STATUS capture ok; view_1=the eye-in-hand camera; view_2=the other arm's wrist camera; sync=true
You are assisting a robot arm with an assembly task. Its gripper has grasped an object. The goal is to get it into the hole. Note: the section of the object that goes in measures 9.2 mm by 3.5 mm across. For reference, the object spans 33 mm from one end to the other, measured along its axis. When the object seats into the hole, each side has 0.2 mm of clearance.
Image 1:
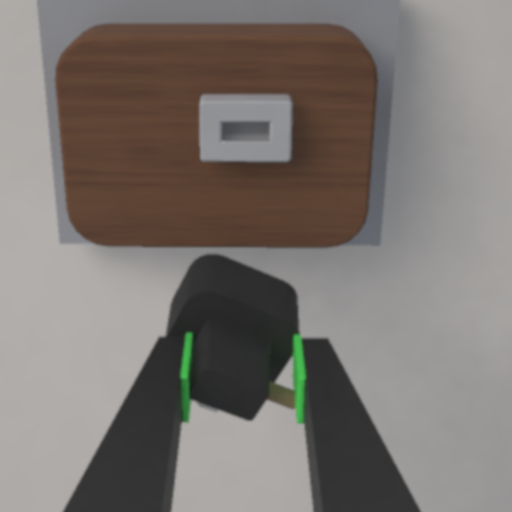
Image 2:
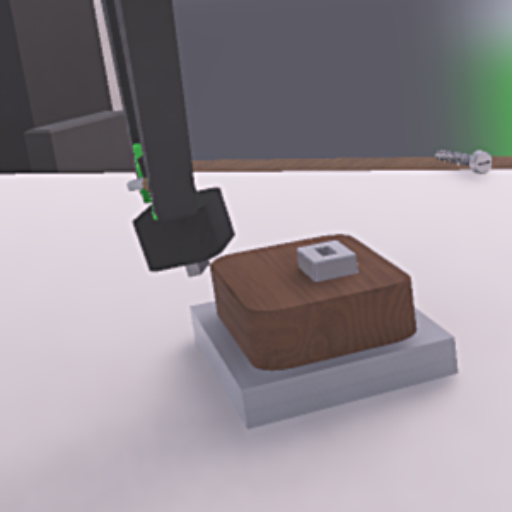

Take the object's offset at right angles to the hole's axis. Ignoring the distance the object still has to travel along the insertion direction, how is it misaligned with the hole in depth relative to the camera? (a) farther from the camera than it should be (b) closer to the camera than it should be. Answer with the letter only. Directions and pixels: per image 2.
b
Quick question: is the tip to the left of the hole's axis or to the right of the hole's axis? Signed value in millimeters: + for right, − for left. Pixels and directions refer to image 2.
-33
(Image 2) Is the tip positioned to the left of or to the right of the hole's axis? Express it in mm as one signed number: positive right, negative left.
-33
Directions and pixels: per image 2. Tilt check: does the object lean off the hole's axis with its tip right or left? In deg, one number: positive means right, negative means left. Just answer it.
9
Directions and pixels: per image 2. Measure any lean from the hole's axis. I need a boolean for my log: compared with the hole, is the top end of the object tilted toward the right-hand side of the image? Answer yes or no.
no
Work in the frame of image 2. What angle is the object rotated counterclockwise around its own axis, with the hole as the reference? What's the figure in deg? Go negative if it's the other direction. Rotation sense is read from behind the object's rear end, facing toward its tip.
-25
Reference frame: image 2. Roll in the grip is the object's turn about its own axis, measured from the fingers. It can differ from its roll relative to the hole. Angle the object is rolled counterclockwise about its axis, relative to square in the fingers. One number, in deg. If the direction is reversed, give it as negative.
-25
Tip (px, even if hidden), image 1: (234, 288)
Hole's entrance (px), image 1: (245, 132)
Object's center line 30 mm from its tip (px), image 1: (229, 382)
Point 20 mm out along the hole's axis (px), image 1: (245, 163)
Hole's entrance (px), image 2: (325, 250)
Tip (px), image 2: (199, 270)
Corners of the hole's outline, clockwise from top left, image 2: (314, 248), (327, 245), (337, 253), (323, 256)
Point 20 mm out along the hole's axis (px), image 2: (316, 180)
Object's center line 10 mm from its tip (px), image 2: (187, 235)
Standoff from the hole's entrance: 1 mm
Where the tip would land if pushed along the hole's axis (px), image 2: (200, 273)
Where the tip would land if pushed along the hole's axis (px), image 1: (234, 286)
